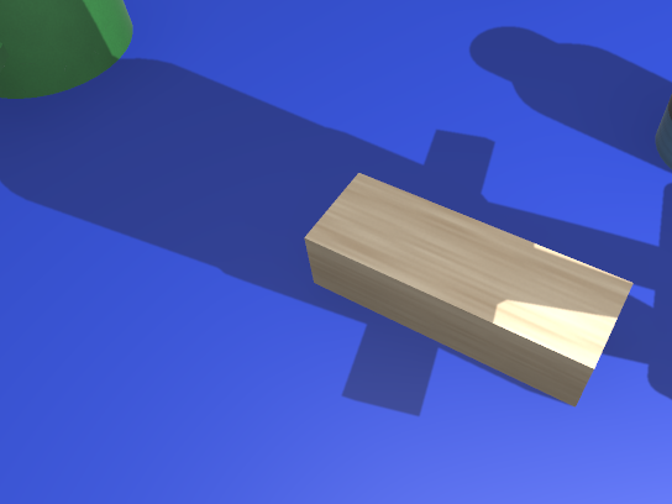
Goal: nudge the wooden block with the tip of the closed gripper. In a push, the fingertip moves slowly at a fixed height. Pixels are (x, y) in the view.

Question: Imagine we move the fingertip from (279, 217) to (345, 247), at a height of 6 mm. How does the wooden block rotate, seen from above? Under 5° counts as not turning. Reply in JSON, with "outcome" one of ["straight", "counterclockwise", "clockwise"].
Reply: {"outcome": "straight"}
